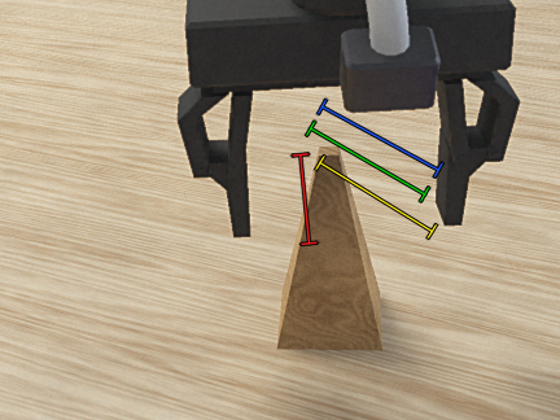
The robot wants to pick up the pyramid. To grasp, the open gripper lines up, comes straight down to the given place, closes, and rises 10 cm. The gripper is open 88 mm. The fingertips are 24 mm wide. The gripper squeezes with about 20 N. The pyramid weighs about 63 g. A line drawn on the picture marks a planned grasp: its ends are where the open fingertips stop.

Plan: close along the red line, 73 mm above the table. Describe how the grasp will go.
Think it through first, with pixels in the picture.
Open fingertips: [309, 243] and [300, 154]
Way in: clear.
The fingers overlap it by 23 mm from their tips.
Width at the pads: 19 mm
Once gripped, the pads press on it about 15° from head-on.
Weight: about 63 g
Center of mass: [329, 272], 6 mm horizontally from the middle of where it's gripped
The pads can hold that.
Answer: It's held firmly, and lifts cleanly.
